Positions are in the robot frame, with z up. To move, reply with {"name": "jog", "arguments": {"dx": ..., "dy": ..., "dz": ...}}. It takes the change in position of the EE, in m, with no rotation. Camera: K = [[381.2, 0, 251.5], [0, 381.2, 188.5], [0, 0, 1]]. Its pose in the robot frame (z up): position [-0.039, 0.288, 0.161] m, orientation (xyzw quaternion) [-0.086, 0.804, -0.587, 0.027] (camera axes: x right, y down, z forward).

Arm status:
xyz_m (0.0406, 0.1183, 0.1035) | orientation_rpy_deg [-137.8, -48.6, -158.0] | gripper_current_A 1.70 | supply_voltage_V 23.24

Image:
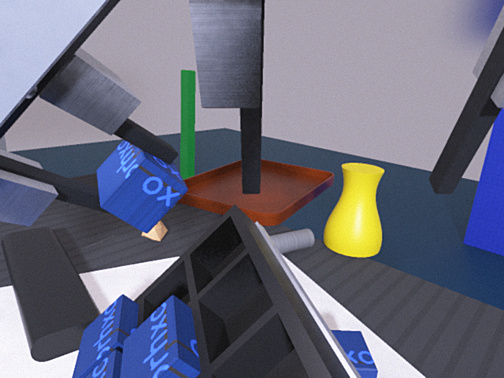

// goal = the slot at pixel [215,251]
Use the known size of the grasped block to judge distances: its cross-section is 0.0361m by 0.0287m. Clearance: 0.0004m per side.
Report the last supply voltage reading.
23.24 V
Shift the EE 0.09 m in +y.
{"name": "jog", "arguments": {"dx": 0.0000, "dy": 0.0900, "dz": 0.0000}}
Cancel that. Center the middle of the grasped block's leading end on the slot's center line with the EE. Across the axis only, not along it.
{"name": "jog", "arguments": {"dx": -0.0106, "dy": 0.0212, "dz": 0.0013}}
